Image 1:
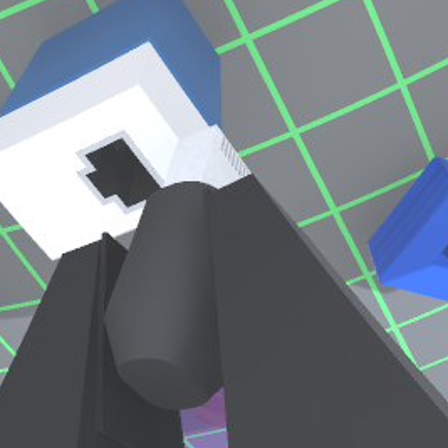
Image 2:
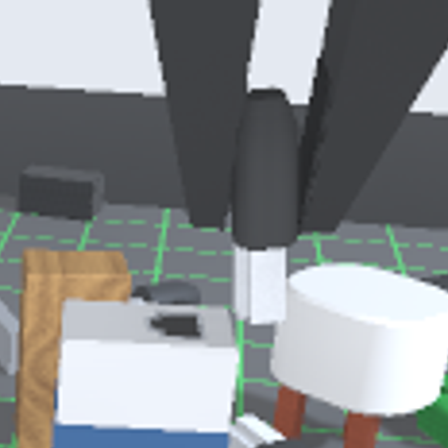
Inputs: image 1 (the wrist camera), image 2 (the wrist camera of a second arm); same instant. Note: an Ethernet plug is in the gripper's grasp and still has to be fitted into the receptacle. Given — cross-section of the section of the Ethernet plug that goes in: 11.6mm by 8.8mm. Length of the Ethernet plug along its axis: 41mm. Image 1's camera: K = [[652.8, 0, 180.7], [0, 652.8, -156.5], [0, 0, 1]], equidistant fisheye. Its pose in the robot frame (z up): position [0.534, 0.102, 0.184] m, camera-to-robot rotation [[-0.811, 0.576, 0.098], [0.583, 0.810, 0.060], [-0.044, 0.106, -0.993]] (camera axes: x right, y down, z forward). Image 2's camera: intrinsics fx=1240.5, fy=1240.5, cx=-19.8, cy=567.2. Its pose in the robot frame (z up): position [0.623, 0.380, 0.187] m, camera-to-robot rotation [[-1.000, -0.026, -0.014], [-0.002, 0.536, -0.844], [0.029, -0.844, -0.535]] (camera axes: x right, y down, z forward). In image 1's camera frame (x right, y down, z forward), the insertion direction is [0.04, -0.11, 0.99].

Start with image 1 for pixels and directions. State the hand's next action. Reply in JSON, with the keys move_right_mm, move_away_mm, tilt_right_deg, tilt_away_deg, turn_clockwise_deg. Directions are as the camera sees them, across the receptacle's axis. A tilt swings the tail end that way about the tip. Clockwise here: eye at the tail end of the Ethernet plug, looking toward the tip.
{"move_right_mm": -13.9, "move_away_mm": 7.6, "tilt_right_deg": 7, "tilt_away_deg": -4, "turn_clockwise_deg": 0}
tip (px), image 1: (217, 159)
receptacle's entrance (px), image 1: (124, 173)
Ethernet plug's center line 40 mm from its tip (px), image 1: (164, 377)
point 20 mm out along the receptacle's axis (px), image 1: (106, 254)
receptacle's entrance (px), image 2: (180, 325)
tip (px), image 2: (263, 313)
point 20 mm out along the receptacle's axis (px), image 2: (192, 226)
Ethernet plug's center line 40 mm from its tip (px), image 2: (264, 100)
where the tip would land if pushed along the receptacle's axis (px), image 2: (260, 334)
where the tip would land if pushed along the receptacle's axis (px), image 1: (217, 144)
